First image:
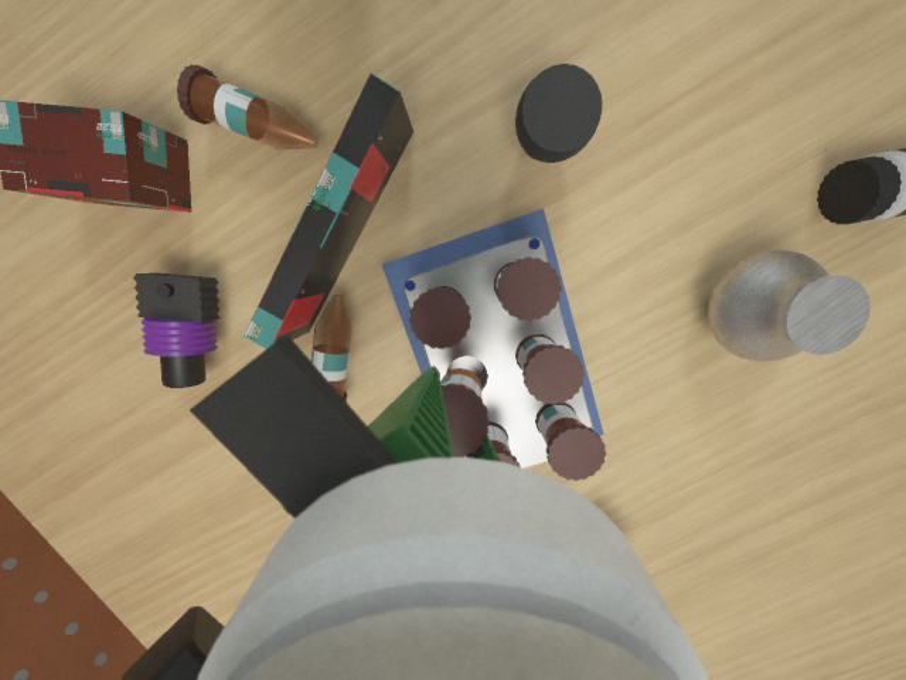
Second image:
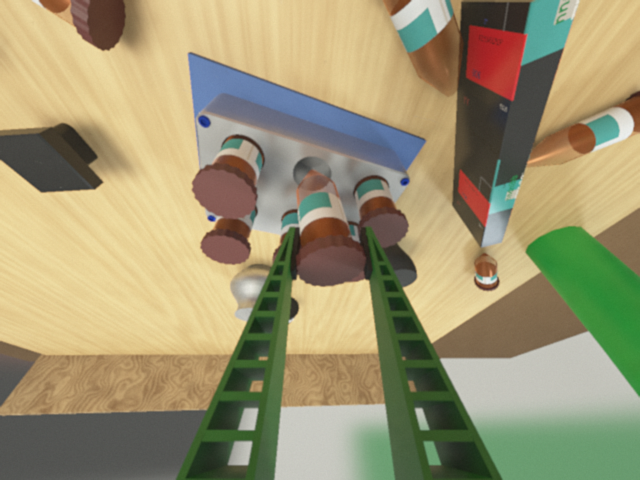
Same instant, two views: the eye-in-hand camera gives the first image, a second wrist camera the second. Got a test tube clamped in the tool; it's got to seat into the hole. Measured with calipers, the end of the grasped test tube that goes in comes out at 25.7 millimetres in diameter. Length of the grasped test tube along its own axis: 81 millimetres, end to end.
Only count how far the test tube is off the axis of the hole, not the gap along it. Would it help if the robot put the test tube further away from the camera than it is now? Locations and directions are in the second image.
Yes

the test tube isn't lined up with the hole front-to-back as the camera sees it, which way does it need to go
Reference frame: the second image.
back, away from the camera

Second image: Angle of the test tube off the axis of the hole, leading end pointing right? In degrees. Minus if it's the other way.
-6

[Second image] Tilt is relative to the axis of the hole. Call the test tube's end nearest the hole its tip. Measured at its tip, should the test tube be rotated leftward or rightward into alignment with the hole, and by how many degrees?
Rightward, 6°
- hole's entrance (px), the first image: (466, 377)
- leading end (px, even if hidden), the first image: (462, 381)
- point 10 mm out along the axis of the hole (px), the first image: (467, 381)
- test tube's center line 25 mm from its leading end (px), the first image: (460, 390)
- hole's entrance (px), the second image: (312, 174)
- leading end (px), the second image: (312, 173)
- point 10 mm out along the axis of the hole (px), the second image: (312, 182)
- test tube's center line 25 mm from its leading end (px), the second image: (317, 195)
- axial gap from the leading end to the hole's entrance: 4.1 mm
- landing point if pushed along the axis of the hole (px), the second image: (312, 170)
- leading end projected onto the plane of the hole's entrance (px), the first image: (462, 379)
